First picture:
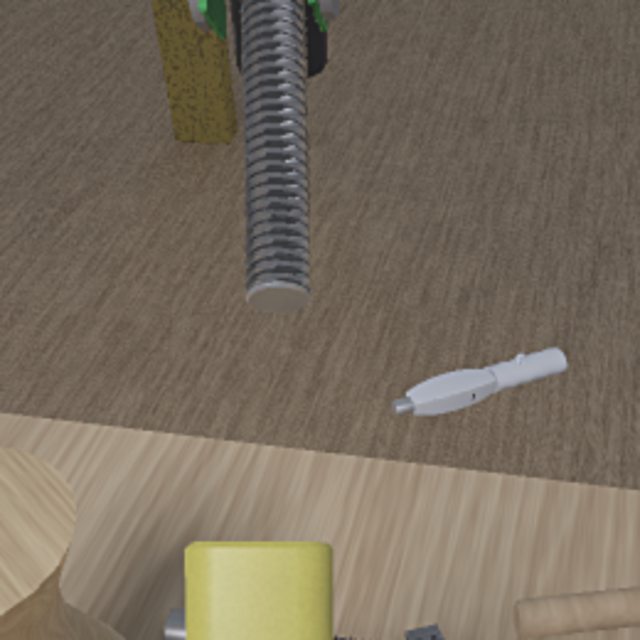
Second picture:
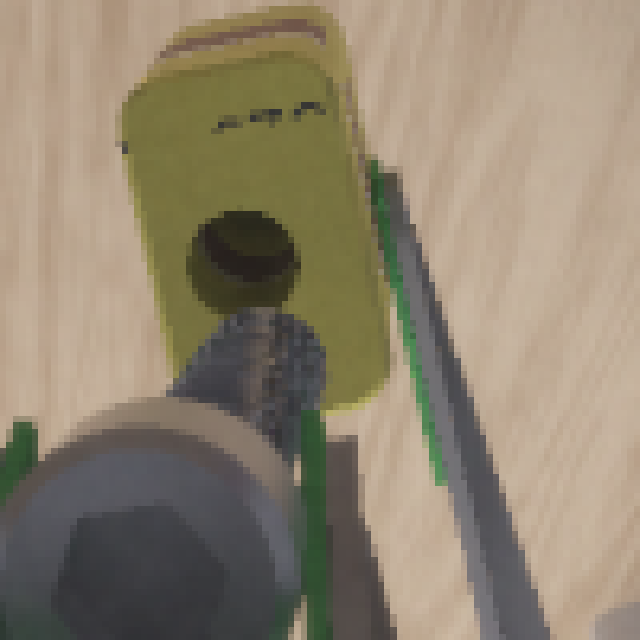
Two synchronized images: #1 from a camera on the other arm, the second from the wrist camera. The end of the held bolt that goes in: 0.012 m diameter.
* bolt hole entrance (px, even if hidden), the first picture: [254, 546]
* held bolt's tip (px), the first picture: [278, 300]
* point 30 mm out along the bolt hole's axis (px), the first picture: [254, 378]
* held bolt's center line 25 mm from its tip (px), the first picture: [276, 165]
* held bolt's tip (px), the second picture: [265, 369]
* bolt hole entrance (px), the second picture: [242, 265]
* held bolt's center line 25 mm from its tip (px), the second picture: [236, 419]
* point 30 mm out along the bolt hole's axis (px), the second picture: [224, 331]
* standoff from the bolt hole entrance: 43.4 mm
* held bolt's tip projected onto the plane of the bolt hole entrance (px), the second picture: [284, 268]
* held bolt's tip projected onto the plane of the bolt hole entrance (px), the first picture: [279, 546]
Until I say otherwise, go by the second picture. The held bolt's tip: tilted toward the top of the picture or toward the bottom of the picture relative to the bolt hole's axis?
down
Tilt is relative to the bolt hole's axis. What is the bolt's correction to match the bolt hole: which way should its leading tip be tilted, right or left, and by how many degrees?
Left, 2 degrees
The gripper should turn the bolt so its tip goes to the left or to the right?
So the tip goes to the left.
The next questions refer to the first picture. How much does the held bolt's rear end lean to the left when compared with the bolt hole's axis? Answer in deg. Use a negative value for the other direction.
1
